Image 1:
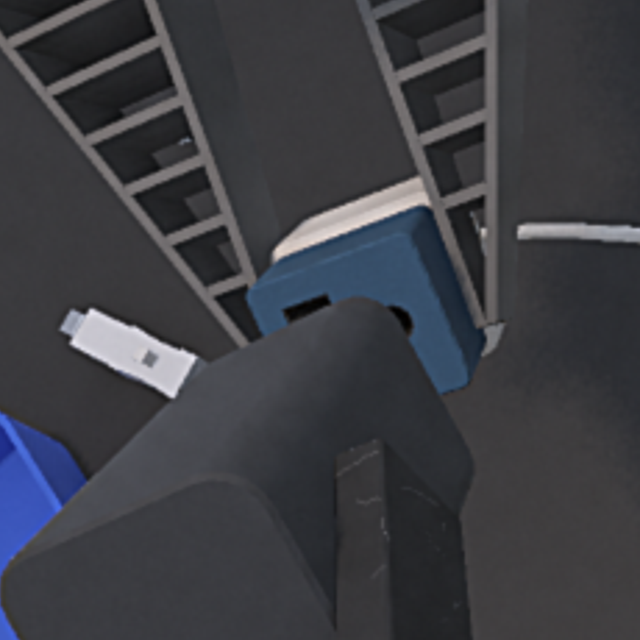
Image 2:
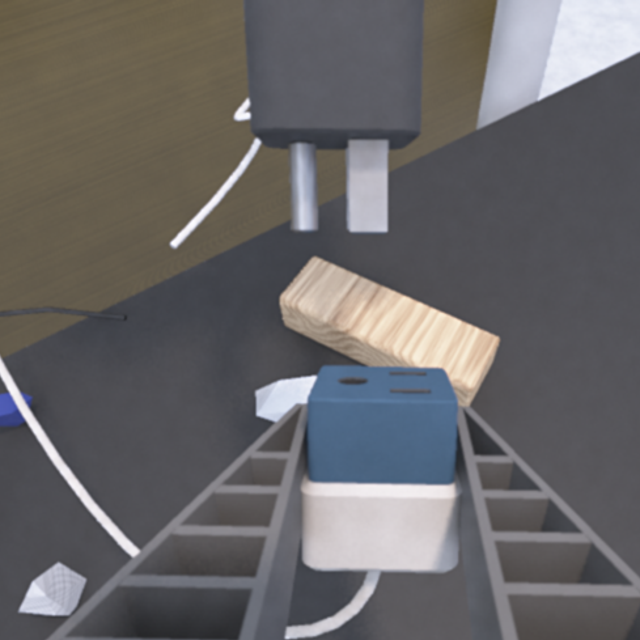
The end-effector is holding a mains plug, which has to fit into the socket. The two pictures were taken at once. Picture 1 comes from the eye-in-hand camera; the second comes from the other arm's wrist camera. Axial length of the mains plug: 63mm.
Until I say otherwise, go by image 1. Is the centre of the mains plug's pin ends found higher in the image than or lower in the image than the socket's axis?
Higher
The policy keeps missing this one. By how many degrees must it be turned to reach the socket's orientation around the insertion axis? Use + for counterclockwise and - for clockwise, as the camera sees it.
-5.6°
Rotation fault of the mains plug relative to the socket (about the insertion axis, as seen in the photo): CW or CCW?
CCW
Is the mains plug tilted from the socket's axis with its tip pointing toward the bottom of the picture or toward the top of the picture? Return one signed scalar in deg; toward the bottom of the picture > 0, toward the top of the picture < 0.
1.6
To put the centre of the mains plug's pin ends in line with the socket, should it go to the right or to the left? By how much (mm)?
Left, 7 mm
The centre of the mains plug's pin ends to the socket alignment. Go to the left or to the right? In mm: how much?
Left, 7 mm
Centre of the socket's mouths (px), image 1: (356, 337)
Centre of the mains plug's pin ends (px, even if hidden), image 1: (361, 384)
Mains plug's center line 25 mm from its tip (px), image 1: (307, 465)
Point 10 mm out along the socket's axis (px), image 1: (340, 362)
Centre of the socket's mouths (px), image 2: (382, 381)
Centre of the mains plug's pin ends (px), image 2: (337, 232)
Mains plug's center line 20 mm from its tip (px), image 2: (335, 111)
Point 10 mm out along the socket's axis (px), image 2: (383, 330)
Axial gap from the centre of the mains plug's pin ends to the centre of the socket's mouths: 28 mm
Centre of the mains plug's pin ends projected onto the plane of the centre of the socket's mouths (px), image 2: (338, 382)
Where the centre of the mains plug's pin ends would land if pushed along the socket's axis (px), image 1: (406, 310)
